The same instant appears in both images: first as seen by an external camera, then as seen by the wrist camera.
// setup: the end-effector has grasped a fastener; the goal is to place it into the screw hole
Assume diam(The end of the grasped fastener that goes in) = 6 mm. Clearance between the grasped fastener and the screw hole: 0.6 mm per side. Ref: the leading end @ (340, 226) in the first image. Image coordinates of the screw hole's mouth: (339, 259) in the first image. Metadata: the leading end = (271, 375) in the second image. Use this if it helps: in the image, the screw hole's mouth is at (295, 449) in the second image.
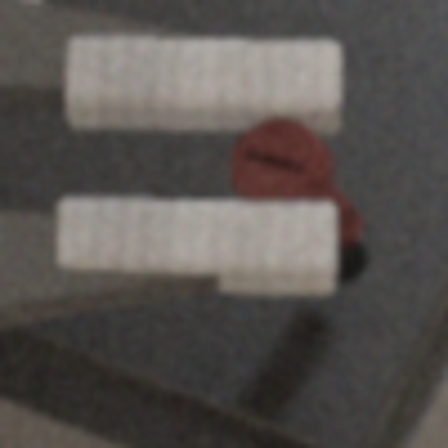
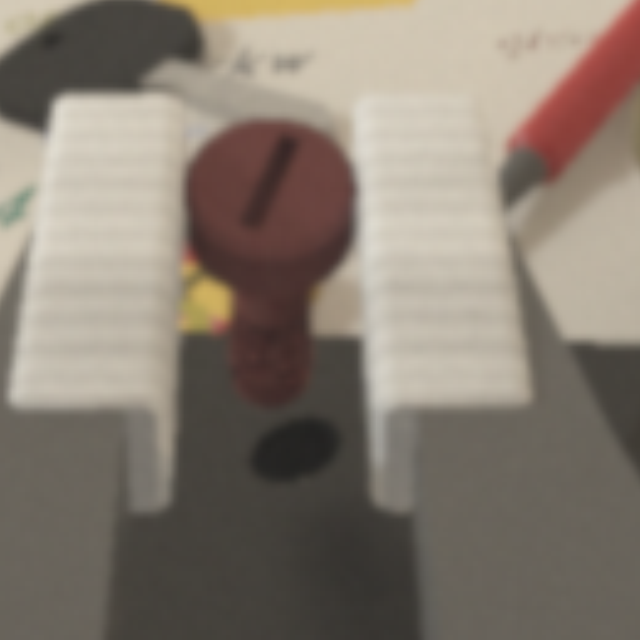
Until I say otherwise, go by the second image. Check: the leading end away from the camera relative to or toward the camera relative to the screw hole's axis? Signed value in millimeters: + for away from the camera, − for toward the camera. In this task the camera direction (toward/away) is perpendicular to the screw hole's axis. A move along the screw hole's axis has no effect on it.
-0.2
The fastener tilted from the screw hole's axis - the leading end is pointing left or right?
Left
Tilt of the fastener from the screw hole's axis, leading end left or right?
Left
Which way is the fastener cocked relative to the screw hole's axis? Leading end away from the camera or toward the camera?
Away
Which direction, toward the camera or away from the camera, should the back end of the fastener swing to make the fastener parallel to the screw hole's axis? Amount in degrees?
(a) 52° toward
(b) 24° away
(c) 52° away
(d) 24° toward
b
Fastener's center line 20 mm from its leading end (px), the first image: (284, 171)
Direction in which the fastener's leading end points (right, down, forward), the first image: [0.30, 0.38, 0.88]
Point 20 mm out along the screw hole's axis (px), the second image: (213, 237)
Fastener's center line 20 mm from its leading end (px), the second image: (270, 215)
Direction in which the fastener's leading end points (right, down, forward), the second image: [-0.01, 0.63, 0.78]
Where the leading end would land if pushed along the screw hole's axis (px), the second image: (299, 449)
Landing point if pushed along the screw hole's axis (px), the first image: (338, 261)
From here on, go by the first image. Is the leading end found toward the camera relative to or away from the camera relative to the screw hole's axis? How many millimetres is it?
Toward, 0.3 mm
